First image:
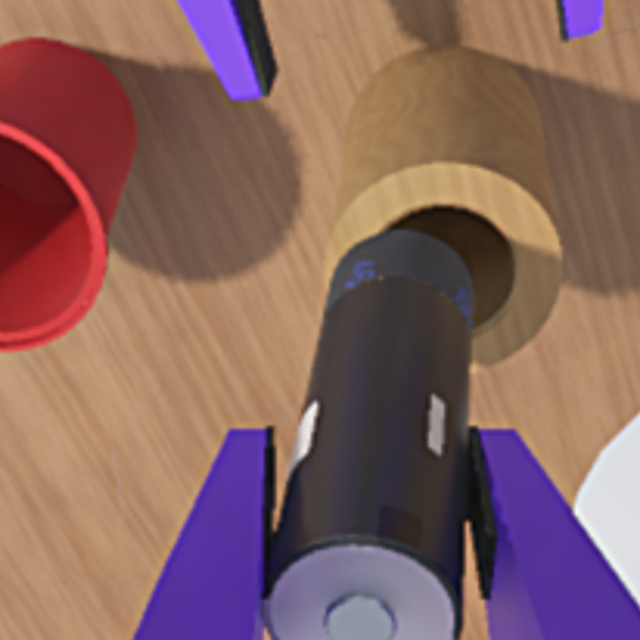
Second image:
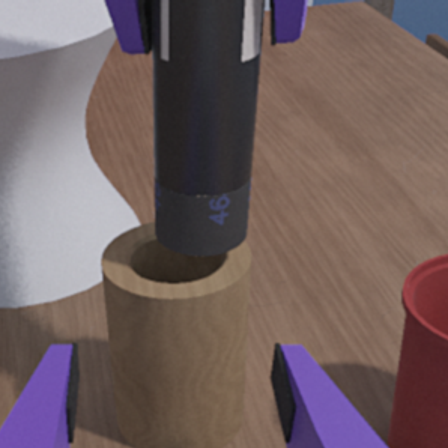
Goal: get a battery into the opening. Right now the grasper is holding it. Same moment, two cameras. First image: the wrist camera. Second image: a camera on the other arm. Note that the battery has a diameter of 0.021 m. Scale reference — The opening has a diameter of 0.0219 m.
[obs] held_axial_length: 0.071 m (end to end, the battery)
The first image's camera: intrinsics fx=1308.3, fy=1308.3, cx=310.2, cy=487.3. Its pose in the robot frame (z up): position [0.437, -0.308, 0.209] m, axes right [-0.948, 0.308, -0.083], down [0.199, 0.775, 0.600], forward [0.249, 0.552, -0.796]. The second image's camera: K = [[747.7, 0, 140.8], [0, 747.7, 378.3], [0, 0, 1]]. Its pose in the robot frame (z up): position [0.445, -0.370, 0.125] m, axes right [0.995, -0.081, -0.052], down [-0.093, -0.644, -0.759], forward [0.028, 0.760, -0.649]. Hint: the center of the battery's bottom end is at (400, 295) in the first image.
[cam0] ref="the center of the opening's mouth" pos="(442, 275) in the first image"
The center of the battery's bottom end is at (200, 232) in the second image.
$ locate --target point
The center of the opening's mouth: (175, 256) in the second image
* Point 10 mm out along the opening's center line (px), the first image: (442, 308)
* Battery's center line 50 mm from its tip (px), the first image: (375, 501)
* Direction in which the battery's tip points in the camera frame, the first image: [0.11, -0.59, 0.80]
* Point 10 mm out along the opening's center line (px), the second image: (174, 217)
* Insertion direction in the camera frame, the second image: [0.05, 0.76, 0.65]
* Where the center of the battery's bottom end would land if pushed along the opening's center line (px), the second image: (200, 258)
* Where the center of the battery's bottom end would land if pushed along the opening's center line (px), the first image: (402, 273)
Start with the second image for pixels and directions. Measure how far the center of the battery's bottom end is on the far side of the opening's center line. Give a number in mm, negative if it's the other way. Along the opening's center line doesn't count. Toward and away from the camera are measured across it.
-1.2
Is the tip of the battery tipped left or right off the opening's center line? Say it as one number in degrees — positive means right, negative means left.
-2
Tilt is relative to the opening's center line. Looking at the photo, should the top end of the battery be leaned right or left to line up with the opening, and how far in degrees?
Left, 2°
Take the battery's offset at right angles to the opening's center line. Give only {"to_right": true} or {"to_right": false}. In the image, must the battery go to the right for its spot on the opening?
{"to_right": false}
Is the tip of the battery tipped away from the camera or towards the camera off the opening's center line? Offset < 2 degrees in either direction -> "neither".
neither
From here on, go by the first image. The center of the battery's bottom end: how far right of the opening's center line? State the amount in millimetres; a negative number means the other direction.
-6.0
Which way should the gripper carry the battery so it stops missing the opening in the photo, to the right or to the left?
It should carry it to the right.
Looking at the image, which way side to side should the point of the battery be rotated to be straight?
Left
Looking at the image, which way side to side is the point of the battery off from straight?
Right
